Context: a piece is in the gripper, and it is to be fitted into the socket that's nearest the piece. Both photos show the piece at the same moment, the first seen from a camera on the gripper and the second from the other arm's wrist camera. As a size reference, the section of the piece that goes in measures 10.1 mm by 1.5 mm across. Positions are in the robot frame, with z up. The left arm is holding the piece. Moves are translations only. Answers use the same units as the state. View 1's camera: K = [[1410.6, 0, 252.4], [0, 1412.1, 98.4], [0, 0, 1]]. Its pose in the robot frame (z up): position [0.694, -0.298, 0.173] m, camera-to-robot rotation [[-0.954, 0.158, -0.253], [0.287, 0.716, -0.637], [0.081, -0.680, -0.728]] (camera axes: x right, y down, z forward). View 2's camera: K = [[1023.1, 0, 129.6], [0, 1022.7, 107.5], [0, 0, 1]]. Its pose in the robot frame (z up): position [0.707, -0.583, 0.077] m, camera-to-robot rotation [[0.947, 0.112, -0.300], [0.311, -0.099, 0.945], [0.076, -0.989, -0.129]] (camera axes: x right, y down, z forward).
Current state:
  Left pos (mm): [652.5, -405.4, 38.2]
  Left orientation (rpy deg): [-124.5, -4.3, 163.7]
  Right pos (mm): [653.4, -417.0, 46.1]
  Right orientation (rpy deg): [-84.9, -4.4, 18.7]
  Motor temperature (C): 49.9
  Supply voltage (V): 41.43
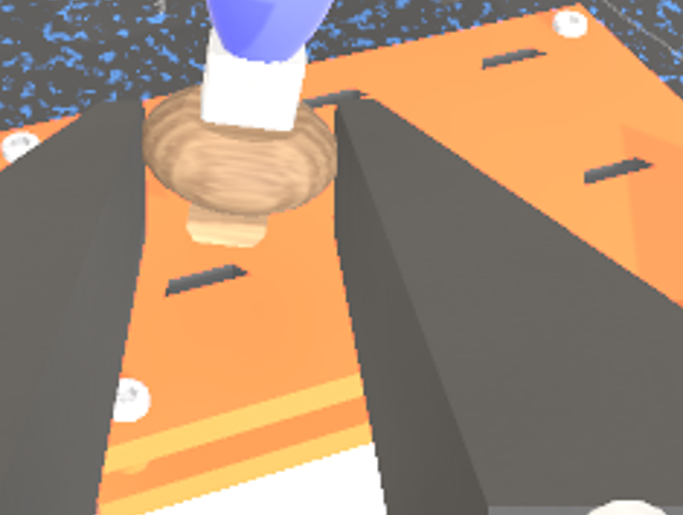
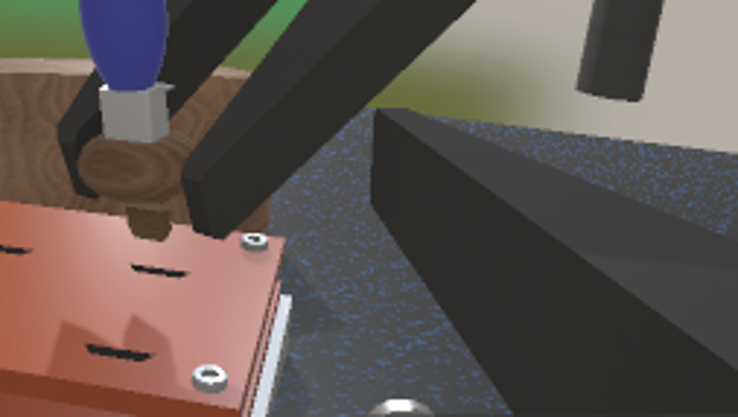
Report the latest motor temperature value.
49.9 C
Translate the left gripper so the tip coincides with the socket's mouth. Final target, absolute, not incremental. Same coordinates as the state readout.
[654.8, -404.7, 31.9]
